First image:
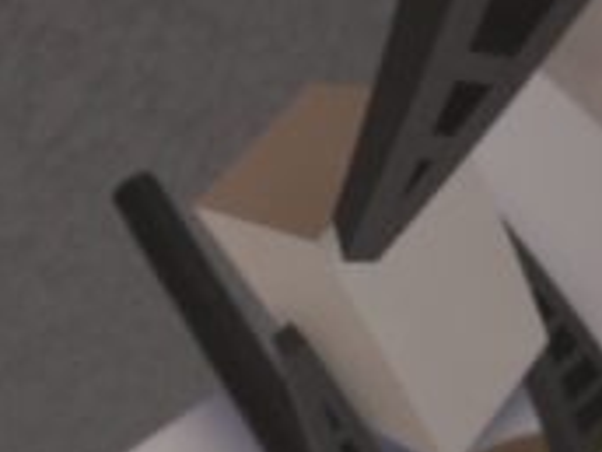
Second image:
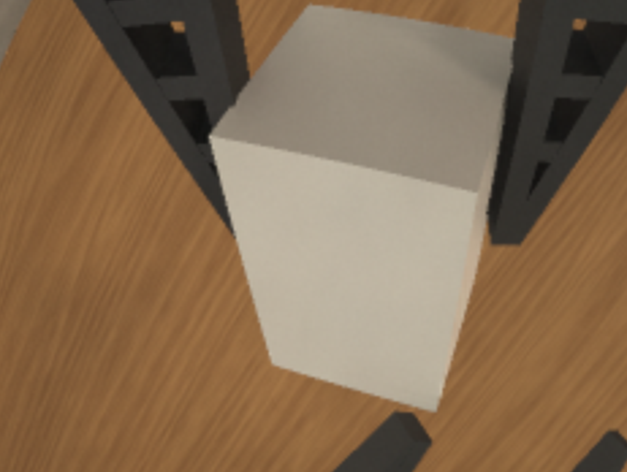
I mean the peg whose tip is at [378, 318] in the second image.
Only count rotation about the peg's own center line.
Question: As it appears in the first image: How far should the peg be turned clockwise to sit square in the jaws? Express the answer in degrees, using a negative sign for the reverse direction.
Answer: 17
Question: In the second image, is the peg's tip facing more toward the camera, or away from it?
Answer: Away
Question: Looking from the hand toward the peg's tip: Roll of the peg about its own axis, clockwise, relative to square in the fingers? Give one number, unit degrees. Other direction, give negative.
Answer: 17
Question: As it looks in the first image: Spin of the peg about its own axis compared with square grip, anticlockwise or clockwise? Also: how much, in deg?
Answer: Anticlockwise, 17°
